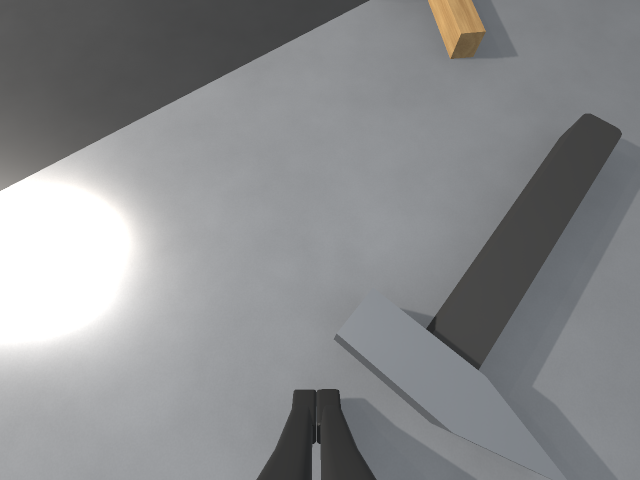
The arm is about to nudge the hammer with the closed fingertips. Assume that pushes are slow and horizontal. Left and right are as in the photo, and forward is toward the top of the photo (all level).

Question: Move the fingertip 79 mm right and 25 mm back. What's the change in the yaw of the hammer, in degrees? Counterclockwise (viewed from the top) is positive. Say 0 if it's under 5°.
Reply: 0

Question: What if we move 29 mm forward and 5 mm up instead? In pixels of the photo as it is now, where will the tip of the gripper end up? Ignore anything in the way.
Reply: (316, 326)

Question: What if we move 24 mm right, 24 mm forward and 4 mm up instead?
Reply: (370, 338)

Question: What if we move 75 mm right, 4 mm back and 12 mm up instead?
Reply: (506, 412)

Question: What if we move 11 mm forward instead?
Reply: (316, 370)
